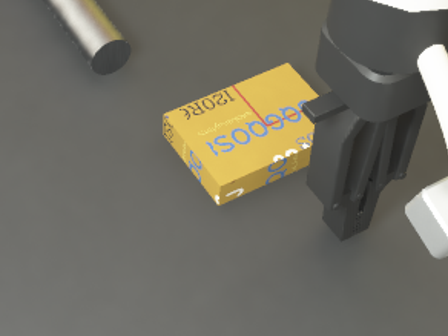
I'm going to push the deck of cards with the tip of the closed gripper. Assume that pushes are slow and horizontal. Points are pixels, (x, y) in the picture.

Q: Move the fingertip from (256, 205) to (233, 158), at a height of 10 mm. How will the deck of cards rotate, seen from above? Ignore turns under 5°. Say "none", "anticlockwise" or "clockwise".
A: clockwise
